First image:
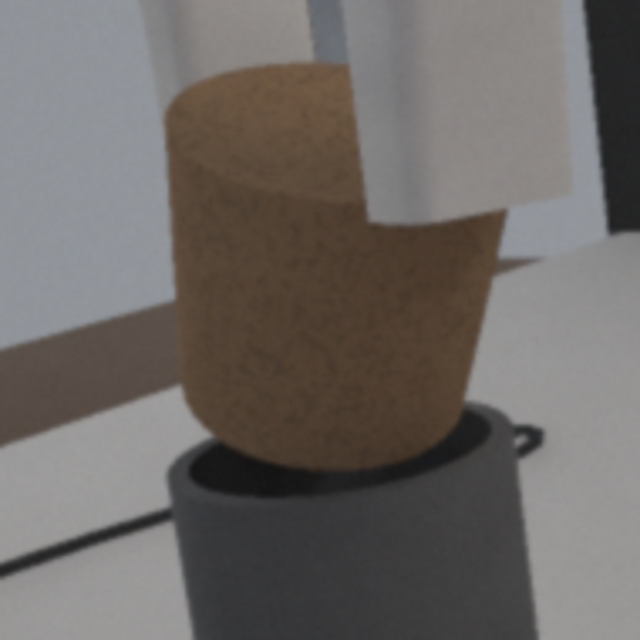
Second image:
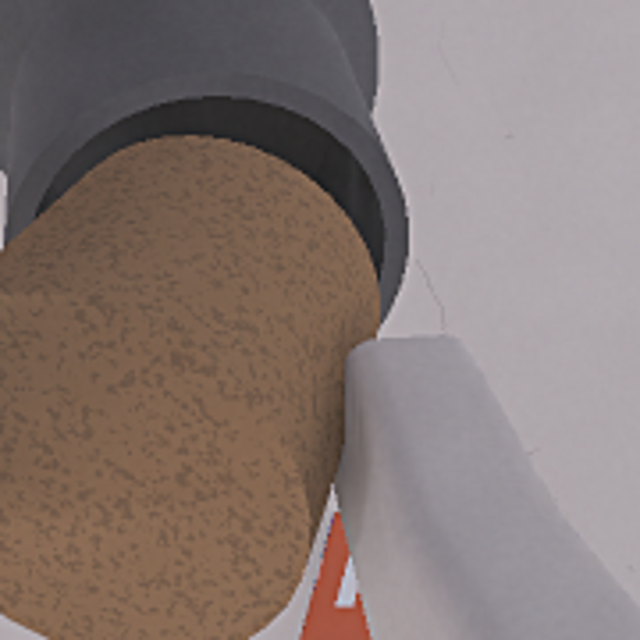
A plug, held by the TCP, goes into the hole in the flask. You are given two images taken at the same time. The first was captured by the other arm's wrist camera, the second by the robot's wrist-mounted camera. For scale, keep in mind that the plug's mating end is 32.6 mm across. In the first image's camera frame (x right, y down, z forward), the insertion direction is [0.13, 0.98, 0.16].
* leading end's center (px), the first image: (324, 384)
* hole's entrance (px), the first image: (340, 445)
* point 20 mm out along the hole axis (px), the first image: (314, 266)
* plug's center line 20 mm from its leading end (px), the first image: (337, 219)
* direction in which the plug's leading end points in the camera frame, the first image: [-0.11, 0.87, 0.48]
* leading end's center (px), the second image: (213, 288)
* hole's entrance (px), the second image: (208, 257)
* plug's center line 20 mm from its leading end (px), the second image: (132, 415)
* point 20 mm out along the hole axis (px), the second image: (229, 379)
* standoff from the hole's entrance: 0.0072 m
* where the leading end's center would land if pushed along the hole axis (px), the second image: (206, 248)
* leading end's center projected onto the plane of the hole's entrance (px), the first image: (333, 447)
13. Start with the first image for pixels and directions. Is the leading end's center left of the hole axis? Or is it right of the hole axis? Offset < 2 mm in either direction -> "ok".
ok
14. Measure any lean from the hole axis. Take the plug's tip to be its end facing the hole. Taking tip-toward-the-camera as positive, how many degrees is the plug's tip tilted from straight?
-21.0 degrees
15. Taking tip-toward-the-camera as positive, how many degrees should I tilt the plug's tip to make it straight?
21.0 degrees
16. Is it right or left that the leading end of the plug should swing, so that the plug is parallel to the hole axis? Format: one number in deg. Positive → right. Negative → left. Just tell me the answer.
10.7
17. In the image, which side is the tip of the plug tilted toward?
Left
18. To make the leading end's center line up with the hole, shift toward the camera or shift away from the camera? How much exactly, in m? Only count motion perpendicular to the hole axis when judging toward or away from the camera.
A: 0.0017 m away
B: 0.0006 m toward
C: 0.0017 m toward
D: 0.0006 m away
D
